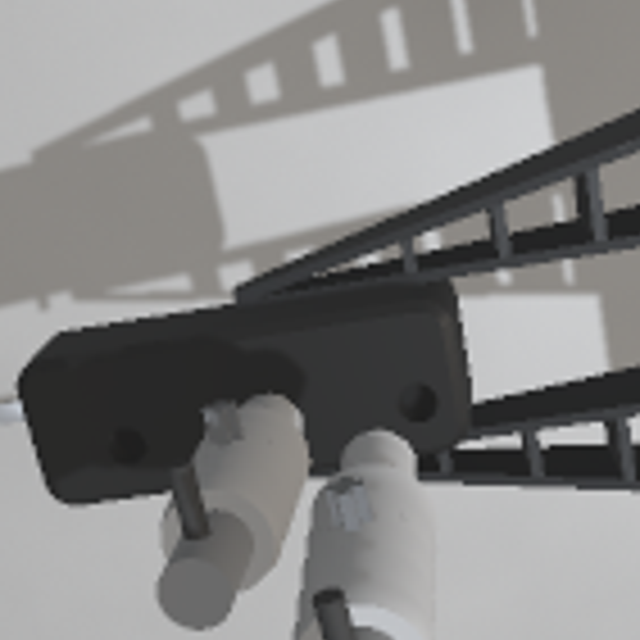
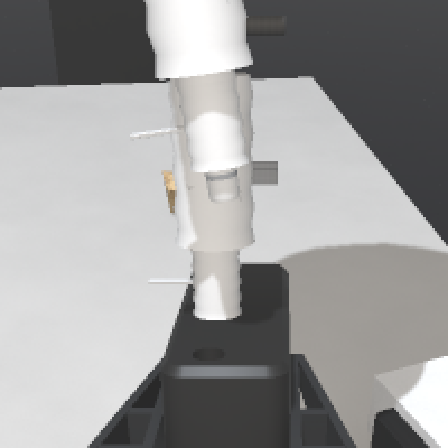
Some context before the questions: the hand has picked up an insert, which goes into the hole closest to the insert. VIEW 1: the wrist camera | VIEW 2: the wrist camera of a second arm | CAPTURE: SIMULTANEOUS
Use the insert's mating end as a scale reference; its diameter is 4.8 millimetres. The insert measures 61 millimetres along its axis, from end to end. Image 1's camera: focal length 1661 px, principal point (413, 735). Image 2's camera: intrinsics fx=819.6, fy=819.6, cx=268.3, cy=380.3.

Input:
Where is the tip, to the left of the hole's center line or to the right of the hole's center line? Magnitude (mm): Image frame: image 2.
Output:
3.4 mm right

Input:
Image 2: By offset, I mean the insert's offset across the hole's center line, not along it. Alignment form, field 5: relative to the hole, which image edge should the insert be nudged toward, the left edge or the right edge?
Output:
Left edge

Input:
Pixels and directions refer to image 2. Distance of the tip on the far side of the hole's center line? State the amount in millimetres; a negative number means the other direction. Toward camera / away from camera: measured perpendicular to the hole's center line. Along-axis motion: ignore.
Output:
2.0

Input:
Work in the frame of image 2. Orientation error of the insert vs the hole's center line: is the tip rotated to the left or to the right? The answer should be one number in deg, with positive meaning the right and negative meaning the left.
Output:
7.7

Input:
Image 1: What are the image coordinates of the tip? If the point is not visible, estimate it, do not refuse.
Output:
(380, 445)

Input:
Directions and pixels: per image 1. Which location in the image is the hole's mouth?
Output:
(417, 403)

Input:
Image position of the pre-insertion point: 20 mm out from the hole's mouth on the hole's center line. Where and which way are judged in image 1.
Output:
(406, 453)

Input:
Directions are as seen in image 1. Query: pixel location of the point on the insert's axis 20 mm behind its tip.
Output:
(373, 527)

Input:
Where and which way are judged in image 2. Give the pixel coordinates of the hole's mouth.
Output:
(208, 354)

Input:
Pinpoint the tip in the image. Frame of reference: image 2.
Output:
(225, 198)

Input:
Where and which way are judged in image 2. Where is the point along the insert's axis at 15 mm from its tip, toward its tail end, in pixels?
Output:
(208, 97)

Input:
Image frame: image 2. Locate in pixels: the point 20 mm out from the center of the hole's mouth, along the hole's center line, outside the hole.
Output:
(204, 234)

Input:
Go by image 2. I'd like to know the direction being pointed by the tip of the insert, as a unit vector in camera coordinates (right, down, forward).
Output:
[0.14, 0.89, 0.43]

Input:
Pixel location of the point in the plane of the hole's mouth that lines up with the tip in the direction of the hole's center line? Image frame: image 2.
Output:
(229, 349)

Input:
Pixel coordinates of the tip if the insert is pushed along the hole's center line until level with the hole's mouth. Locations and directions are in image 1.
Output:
(396, 383)
